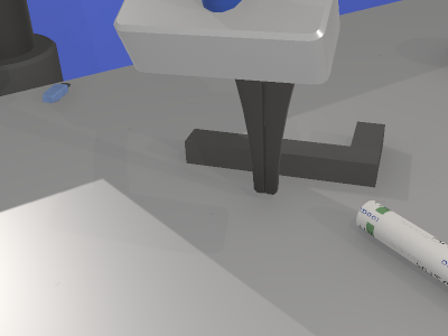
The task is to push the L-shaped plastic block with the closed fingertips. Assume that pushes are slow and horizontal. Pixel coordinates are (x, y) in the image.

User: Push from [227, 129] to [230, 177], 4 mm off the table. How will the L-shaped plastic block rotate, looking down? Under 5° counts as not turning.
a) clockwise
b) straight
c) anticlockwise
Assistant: c
